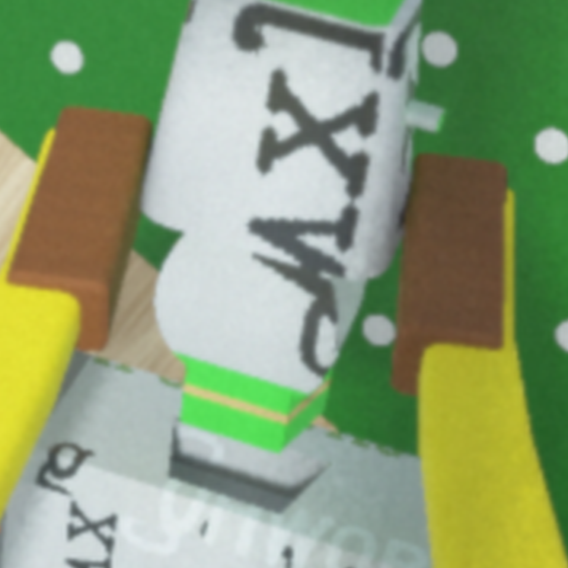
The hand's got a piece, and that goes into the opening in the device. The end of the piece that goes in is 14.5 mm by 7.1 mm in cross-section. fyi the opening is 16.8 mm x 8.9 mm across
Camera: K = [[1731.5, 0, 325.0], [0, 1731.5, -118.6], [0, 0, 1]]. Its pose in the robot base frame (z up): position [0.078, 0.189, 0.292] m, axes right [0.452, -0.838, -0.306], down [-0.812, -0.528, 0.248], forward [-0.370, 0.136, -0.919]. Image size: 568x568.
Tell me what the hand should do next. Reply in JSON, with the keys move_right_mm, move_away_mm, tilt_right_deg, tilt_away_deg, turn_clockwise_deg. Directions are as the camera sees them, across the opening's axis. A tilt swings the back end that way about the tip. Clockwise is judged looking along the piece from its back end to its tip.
{"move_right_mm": 0.5, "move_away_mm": -0.2, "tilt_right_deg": 0, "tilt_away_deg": 0, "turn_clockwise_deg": 0}

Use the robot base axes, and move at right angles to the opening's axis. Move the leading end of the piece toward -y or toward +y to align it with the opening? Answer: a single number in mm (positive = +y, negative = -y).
-0.5

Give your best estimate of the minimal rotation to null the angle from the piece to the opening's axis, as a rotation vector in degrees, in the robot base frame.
[0, 0, 0]

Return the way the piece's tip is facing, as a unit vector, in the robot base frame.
[-0.95, -0.31, -0.08]
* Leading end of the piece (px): [241, 416]
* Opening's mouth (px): [238, 466]
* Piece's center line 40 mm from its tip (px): [298, 55]
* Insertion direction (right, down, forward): [-0.14, 0.91, 0.39]
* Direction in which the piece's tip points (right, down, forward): [-0.14, 0.91, 0.39]
